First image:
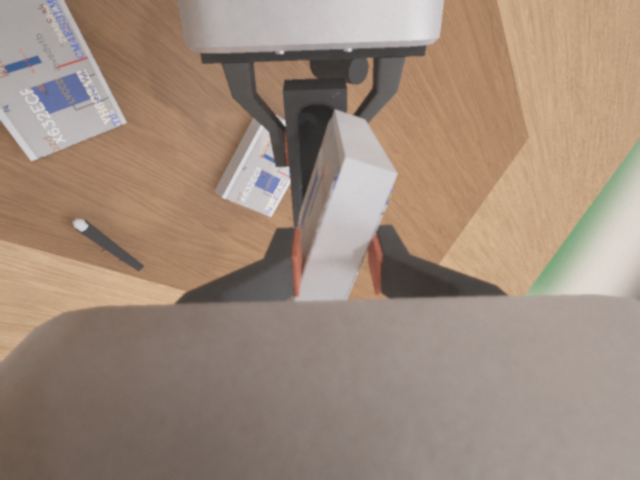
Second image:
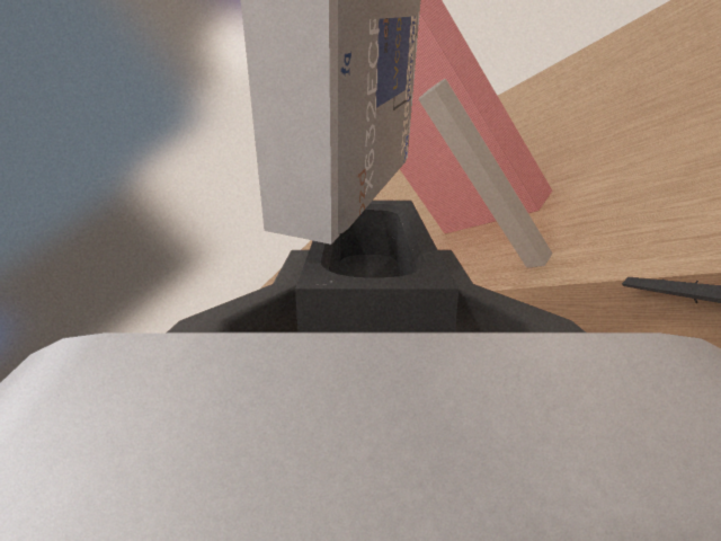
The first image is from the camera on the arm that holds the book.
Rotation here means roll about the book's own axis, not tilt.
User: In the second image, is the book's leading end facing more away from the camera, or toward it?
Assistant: away
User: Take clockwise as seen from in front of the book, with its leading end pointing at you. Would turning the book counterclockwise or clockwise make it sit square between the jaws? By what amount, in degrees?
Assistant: 19° clockwise
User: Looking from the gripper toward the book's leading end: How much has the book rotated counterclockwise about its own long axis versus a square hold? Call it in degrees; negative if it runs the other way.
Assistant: -19
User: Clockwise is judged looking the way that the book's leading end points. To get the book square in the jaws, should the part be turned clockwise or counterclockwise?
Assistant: counterclockwise
